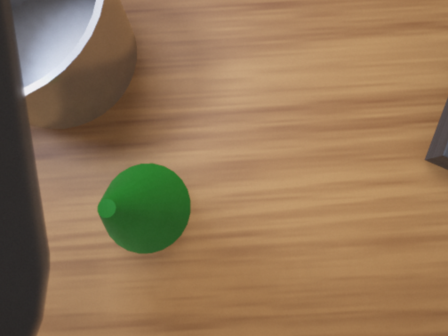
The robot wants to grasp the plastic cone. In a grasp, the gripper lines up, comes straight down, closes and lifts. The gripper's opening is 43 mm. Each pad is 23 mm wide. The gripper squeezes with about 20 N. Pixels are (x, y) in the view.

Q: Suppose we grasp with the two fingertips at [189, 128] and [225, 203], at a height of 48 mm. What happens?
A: The fingers miss it, and close on air.
